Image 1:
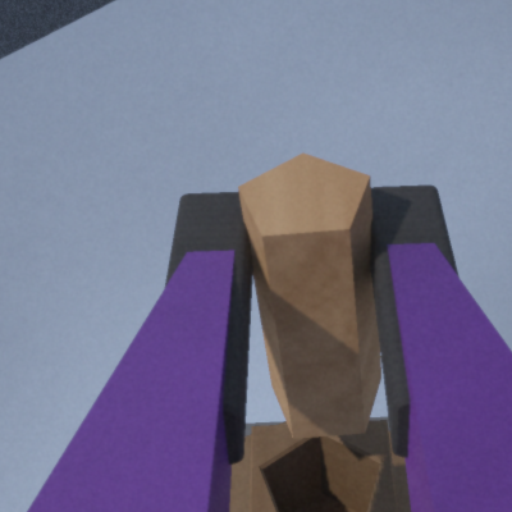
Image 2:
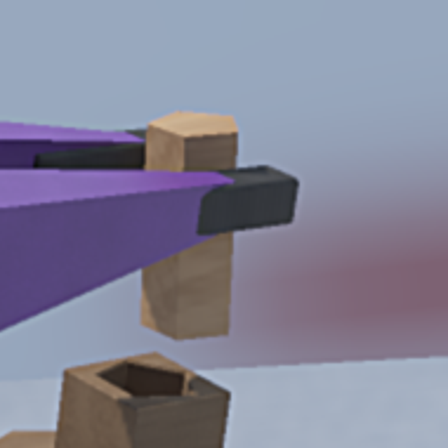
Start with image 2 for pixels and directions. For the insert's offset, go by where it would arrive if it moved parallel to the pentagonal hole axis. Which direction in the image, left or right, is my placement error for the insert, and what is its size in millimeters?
Right, 6.4 mm
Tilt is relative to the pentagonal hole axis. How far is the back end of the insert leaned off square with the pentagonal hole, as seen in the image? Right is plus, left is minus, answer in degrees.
-5.0°
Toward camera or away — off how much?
4.2 mm away from the camera.
